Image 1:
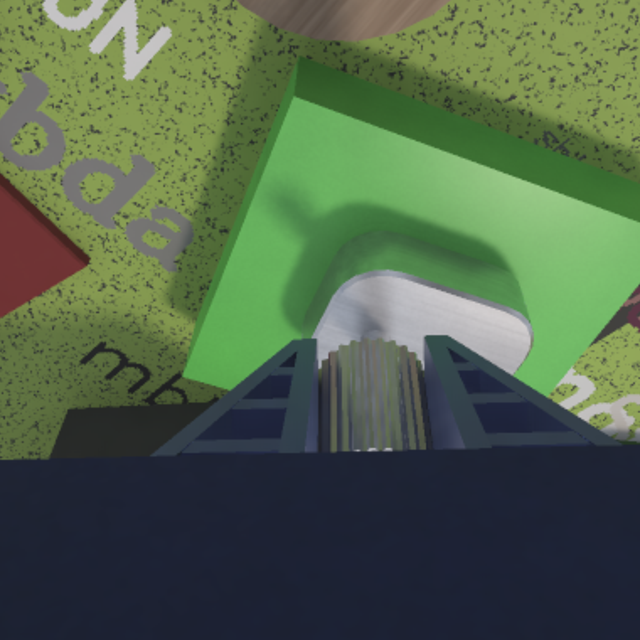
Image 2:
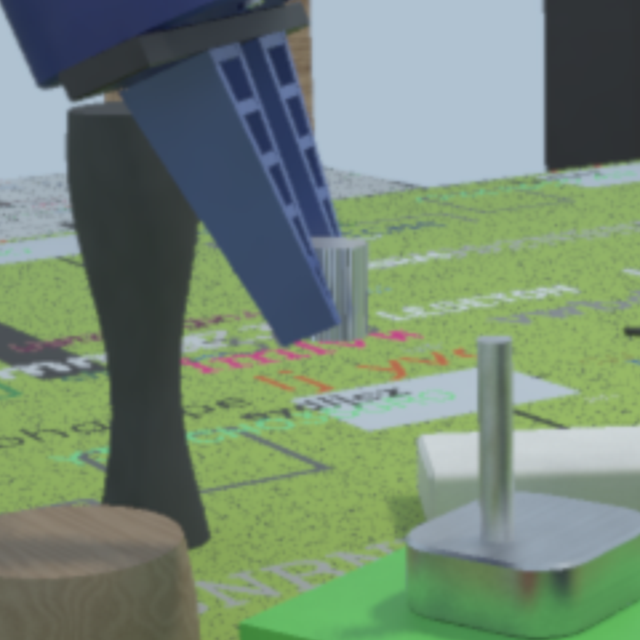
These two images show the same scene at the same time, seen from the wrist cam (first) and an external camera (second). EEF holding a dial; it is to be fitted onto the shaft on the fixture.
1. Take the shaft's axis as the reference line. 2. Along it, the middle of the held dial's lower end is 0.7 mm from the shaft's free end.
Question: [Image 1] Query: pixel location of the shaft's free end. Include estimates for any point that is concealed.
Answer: [381, 508]

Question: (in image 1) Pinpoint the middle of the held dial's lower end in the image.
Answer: [370, 375]

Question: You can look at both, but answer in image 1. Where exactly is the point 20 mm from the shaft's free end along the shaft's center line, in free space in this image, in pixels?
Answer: [385, 623]

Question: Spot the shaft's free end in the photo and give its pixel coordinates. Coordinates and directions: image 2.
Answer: [494, 339]

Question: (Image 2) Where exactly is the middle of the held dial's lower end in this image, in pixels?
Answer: [329, 334]

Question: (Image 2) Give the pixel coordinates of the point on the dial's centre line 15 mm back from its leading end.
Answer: [330, 261]

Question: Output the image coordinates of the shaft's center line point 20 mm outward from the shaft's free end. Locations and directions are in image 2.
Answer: [493, 240]

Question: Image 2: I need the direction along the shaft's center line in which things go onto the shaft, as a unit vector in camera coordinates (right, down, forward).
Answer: [0.04, 0.97, 0.23]

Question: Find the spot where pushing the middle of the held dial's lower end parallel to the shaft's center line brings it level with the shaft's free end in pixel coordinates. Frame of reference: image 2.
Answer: [329, 337]

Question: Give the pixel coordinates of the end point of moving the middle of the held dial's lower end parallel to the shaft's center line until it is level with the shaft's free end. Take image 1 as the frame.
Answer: [370, 371]

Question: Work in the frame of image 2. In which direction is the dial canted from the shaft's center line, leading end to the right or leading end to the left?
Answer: left

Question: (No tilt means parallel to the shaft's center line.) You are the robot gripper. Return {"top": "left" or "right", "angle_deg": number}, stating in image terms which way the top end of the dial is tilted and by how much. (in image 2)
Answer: {"top": "right", "angle_deg": 2.3}

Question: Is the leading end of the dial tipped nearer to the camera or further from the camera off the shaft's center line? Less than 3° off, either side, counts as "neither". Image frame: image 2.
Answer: neither

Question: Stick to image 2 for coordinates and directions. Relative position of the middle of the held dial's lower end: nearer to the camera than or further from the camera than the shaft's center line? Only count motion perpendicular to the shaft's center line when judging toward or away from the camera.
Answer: further
